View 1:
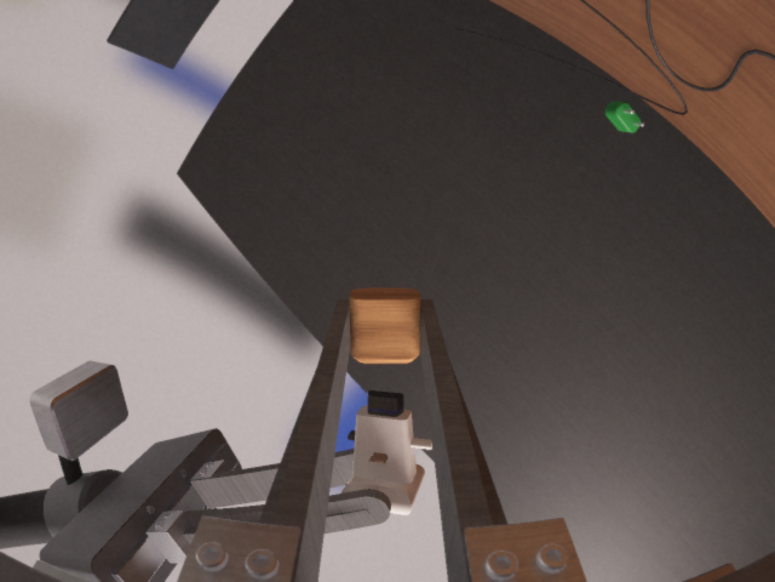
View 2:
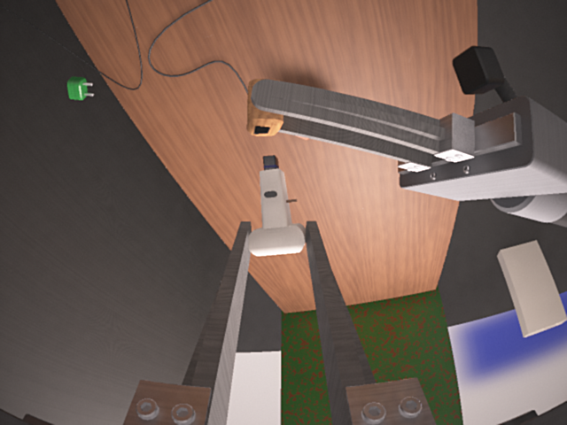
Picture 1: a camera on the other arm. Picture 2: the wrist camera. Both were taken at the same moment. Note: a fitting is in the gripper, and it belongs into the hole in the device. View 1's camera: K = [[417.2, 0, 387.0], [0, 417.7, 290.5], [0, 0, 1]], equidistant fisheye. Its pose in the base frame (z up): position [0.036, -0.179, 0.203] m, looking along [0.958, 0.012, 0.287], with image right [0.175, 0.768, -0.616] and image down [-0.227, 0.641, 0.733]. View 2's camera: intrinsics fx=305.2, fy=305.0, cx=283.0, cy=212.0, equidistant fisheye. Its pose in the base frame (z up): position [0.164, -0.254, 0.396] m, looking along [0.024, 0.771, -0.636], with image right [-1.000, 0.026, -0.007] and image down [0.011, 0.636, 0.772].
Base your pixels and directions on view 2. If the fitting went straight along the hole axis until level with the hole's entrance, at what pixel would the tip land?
(270, 130)

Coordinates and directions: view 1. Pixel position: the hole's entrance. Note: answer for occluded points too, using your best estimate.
(383, 355)

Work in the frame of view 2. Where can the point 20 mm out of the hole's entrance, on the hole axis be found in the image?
(261, 168)

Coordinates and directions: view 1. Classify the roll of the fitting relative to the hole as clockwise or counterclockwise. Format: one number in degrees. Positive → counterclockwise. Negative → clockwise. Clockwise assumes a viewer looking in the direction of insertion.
15.8

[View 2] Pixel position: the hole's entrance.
(261, 130)

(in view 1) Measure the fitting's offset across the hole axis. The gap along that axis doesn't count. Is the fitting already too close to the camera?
Yes

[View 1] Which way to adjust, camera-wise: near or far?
Far.

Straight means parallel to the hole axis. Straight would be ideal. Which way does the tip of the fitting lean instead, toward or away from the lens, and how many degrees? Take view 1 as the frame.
Away from the lens, 5.6°

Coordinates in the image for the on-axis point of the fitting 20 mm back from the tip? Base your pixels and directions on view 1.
(384, 440)

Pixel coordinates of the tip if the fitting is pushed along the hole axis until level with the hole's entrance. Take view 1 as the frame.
(383, 359)

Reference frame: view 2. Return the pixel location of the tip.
(270, 157)

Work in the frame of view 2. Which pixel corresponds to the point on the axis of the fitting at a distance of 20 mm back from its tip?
(274, 196)

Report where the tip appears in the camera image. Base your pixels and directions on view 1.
(384, 394)

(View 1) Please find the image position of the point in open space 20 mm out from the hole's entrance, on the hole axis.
(383, 401)
